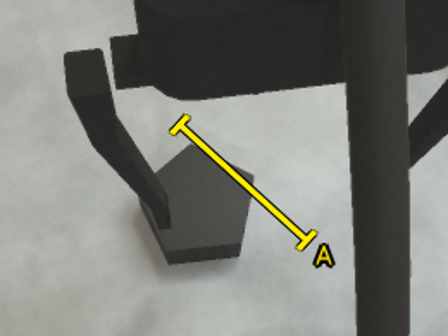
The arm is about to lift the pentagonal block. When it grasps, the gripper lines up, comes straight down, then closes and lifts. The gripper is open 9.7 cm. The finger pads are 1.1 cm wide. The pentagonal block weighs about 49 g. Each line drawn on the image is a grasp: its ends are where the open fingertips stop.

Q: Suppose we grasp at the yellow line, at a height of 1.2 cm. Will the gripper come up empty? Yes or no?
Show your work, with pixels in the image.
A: Open fingertips: (179, 124) and (306, 240)
Way in: clear.
The fingers overlap it by 0.9 cm from their tips.
They meet a corner or a slope.
That's too steep for friction to hold.
Answer: Yes
